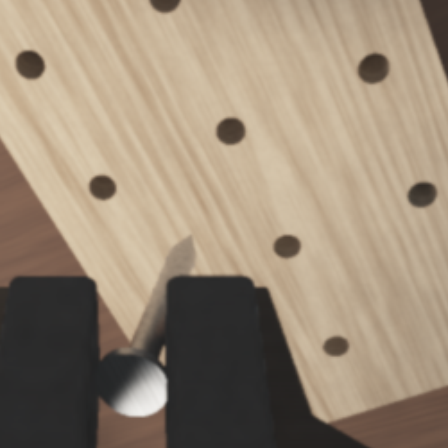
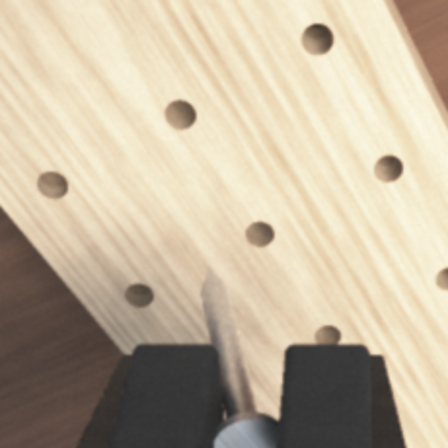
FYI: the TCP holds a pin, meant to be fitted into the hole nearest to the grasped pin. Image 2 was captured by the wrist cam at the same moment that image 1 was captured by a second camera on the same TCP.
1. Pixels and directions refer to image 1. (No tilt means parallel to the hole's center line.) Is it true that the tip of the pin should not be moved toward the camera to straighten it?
No

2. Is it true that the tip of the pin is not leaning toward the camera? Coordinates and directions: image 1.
Yes

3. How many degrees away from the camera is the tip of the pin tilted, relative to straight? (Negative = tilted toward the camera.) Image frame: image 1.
3°

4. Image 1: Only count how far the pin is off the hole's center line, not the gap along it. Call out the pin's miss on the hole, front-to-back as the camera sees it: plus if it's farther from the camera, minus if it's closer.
-2.8 mm

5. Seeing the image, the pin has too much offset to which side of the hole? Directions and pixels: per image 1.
The left

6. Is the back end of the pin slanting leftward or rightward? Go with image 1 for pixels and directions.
It slants leftward.
